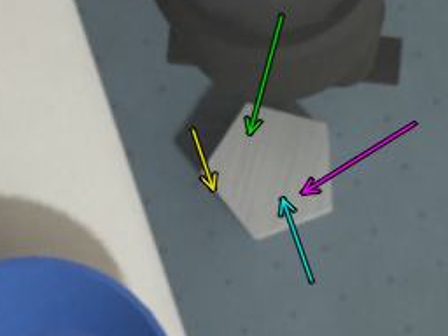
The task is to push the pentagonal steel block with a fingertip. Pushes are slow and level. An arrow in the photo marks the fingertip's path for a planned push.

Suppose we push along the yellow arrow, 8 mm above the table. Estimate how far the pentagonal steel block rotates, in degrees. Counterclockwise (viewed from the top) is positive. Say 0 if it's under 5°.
23
